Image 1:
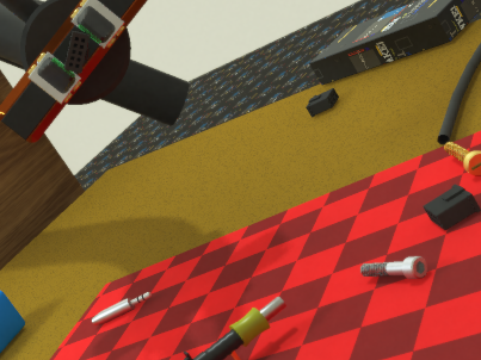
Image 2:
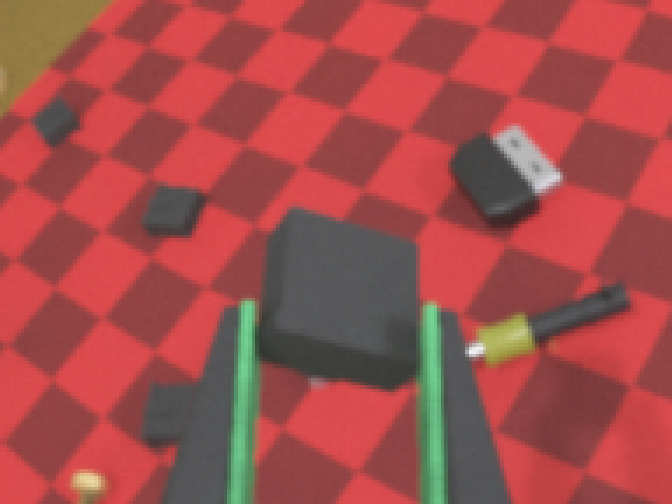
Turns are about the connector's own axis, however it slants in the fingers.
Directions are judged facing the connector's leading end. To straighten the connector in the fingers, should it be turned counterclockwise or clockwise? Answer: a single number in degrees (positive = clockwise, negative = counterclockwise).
25

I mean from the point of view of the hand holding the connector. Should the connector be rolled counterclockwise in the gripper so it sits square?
Yes

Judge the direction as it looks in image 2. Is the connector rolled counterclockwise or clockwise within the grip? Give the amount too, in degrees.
Clockwise, 25°
